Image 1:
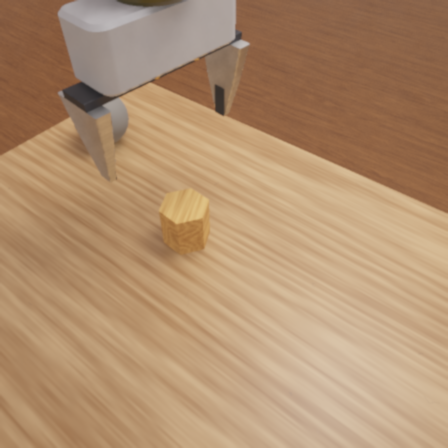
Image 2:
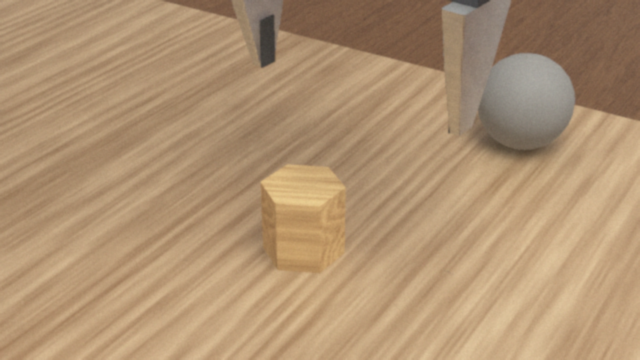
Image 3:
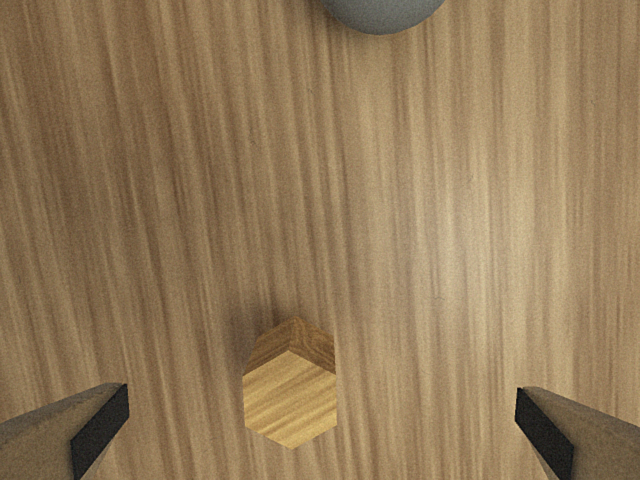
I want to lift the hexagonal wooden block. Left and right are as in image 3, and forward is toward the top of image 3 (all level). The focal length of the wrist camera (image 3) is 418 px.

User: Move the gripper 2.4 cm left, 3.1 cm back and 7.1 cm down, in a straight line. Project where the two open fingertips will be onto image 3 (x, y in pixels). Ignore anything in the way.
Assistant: (152, 378) and (388, 381)

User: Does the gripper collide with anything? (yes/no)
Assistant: no
